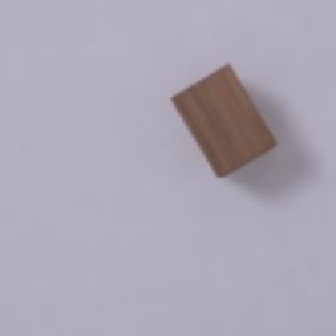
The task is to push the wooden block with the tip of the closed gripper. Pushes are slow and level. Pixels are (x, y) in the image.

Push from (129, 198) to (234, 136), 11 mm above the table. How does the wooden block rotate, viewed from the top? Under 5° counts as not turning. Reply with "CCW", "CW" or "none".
CCW
